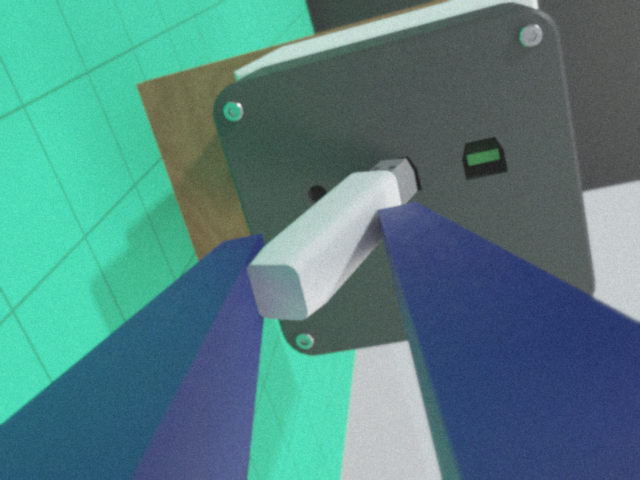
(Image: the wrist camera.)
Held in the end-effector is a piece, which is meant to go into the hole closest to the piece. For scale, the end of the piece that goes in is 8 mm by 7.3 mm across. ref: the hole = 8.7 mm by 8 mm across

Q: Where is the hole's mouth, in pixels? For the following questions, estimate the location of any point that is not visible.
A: x=398, y=176
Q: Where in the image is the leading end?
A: x=396, y=175
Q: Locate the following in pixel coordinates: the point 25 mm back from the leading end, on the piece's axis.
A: x=348, y=222
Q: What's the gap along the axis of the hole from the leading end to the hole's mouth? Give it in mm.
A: 1.4 mm
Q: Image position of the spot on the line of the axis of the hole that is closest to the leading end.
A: x=397, y=178
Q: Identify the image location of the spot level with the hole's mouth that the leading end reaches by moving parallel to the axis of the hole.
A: x=397, y=173
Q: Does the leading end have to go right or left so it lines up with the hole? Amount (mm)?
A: 0.3 mm right
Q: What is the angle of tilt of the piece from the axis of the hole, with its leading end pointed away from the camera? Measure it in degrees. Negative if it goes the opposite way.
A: -7
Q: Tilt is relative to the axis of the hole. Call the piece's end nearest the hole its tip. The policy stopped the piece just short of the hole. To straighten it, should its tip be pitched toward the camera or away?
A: Its tip should be pitched away from the camera.
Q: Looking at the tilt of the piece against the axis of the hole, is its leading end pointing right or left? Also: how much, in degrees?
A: 18° right
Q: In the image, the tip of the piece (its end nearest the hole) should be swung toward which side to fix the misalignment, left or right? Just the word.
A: left
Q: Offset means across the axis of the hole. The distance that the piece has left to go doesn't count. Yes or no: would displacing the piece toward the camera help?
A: No
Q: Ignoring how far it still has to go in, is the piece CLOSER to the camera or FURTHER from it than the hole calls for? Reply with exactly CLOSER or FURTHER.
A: CLOSER
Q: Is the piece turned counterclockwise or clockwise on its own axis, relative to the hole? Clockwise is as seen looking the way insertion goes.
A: clockwise
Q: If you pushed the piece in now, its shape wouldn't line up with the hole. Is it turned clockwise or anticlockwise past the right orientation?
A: It's turned clockwise past it.
